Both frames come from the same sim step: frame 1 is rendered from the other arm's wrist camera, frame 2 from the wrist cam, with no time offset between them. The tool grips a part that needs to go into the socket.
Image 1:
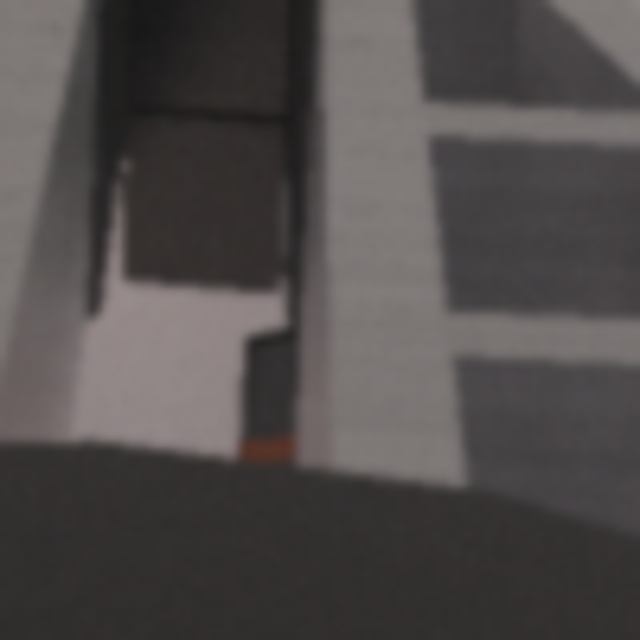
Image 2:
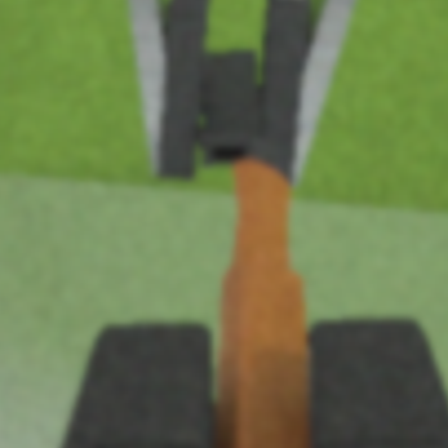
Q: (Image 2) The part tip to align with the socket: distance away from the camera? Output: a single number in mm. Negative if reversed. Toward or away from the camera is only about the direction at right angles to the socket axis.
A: 2.0

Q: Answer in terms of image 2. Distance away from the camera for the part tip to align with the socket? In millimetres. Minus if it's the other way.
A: 2.0

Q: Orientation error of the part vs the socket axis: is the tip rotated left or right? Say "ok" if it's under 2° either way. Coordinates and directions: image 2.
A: ok

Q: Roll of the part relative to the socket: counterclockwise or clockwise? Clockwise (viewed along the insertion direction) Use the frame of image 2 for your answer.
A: clockwise
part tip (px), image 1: (285, 333)
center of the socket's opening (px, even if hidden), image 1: (206, 271)
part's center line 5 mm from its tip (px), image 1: (280, 429)
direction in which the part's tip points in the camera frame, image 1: [0.04, -0.90, -0.44]
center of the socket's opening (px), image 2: (230, 152)
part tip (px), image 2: (262, 145)
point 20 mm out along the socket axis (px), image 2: (229, 247)
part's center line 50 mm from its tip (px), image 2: (262, 435)
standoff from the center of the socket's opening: 1.8 mm
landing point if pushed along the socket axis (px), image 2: (262, 138)
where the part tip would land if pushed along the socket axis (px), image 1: (286, 298)
